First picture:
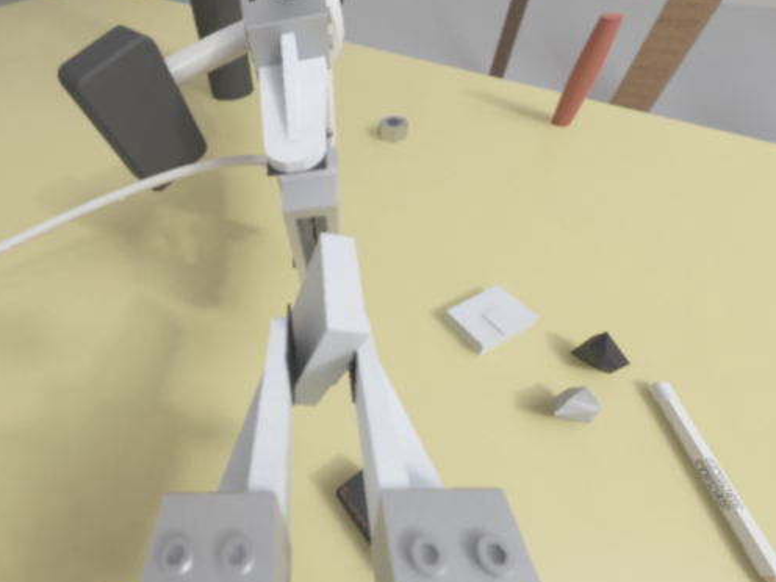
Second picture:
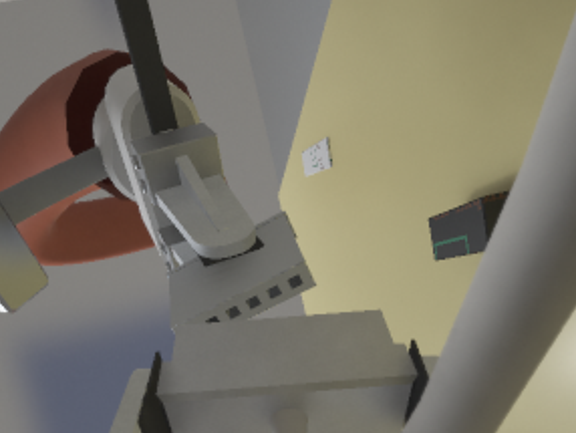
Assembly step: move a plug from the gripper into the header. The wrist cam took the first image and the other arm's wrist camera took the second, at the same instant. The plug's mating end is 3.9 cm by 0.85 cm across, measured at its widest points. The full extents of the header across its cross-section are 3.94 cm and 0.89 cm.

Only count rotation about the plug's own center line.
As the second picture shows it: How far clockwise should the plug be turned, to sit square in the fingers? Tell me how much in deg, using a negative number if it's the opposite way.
18
